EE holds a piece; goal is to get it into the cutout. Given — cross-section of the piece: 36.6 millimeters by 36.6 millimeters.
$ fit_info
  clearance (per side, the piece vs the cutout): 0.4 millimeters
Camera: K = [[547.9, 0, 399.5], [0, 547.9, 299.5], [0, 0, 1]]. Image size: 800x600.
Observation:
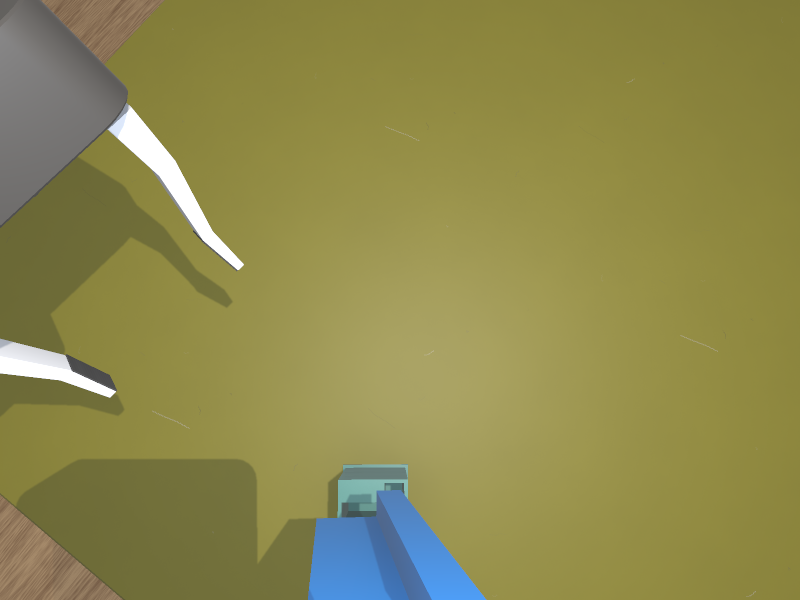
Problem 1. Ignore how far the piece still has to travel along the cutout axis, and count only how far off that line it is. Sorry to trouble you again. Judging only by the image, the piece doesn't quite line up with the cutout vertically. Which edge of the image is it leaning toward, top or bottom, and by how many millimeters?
Top, 11 mm

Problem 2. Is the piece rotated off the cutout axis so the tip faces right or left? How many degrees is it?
6° left

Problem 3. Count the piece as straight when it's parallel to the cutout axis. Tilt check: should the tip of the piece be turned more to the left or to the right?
right

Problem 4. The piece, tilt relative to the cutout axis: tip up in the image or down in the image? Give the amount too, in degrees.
0°

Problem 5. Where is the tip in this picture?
(358, 534)

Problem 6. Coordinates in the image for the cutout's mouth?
(372, 516)

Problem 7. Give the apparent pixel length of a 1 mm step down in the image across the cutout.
1.8

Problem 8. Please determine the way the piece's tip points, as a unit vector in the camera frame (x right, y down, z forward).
[-0.13, 0.18, 0.98]

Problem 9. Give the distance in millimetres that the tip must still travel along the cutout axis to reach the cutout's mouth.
Can't tell exactly from nearly end-on: probably 71 to 107 mm. A look from the side would settle it.

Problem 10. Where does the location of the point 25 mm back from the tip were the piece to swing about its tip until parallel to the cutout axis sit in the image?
(355, 550)

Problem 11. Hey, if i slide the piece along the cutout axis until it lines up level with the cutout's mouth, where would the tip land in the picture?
(367, 497)
